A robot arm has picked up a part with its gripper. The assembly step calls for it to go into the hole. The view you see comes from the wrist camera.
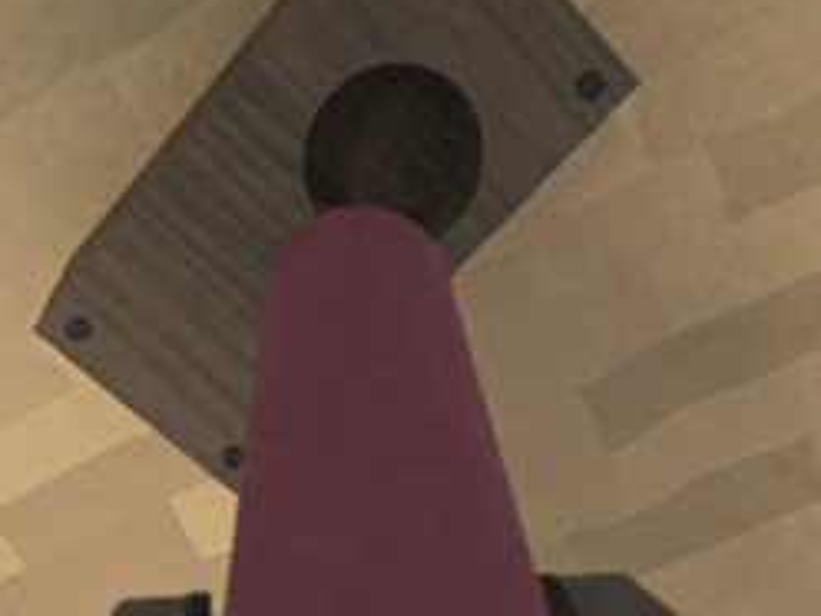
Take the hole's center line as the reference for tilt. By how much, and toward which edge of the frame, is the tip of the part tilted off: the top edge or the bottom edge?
3° toward the top edge
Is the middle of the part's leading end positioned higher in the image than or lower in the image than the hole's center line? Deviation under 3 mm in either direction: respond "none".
lower
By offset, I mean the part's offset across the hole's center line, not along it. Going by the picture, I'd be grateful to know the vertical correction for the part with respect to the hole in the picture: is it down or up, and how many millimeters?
Up, 16 mm
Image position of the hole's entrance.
(393, 161)
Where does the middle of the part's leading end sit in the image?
(356, 301)
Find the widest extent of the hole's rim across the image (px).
194
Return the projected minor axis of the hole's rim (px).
177
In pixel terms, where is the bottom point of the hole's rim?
(387, 253)
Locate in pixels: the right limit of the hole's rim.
(483, 162)
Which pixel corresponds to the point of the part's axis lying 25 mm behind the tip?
(361, 363)
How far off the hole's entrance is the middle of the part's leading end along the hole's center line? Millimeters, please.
Can't tell exactly when looking along the axis: roughly 4 to 25 mm. A side view would help.
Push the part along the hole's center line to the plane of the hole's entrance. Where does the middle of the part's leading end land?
(346, 267)
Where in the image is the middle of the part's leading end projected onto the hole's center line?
(407, 186)
